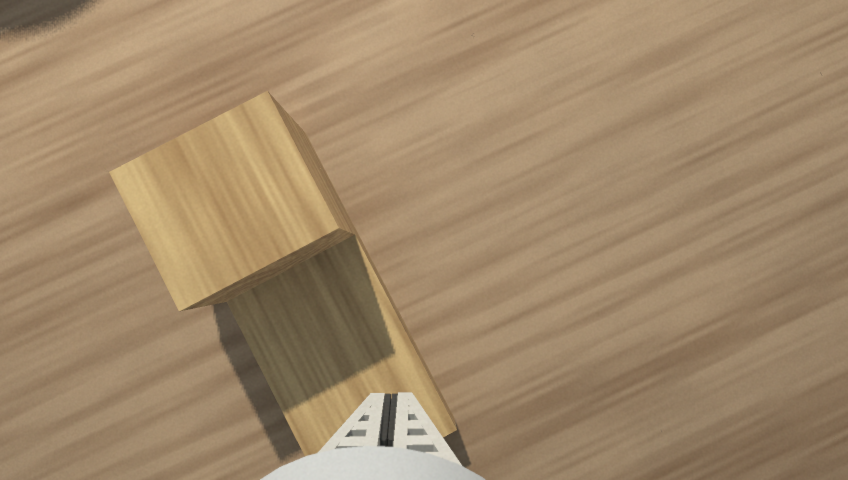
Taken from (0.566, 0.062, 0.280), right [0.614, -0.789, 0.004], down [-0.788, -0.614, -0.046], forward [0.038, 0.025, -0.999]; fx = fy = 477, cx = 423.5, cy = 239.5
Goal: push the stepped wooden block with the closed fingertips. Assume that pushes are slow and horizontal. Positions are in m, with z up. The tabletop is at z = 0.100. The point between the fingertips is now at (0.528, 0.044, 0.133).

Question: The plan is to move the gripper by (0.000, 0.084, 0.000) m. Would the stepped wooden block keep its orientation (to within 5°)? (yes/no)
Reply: no

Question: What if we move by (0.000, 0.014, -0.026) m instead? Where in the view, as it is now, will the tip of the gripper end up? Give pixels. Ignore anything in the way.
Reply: (364, 352)

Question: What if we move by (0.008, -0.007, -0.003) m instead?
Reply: (425, 387)

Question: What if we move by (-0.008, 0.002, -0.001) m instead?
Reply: (370, 415)

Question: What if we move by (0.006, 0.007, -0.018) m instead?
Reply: (390, 357)

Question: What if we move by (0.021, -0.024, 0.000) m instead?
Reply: (495, 393)
